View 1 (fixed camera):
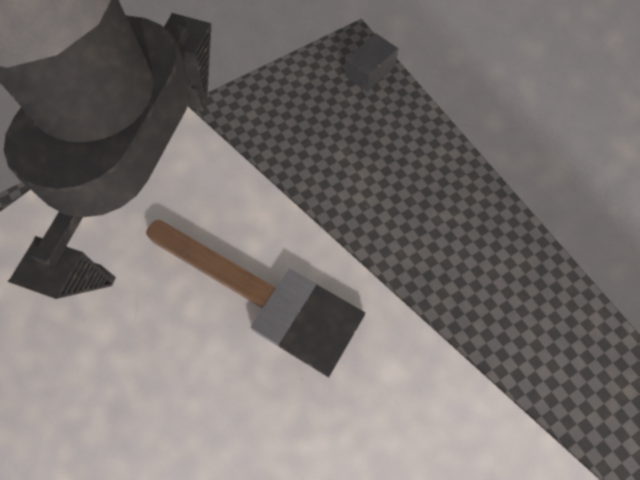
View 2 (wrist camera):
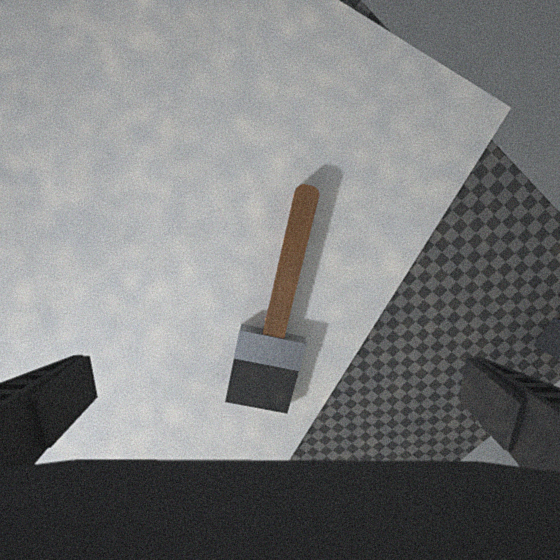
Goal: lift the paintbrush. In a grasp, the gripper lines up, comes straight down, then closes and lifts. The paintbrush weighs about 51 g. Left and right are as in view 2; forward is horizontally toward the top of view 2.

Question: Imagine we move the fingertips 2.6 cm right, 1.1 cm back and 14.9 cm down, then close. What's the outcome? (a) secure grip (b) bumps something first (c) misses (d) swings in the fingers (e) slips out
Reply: a

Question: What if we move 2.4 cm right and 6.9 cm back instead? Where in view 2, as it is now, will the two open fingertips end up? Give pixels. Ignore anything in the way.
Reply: (194, 545) and (495, 547)
